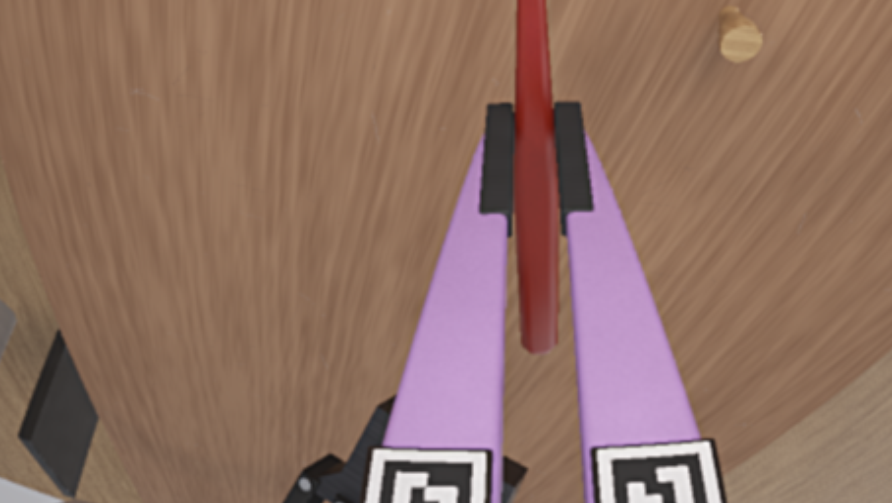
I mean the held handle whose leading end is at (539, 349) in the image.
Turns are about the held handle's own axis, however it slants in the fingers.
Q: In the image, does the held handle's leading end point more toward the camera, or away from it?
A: away
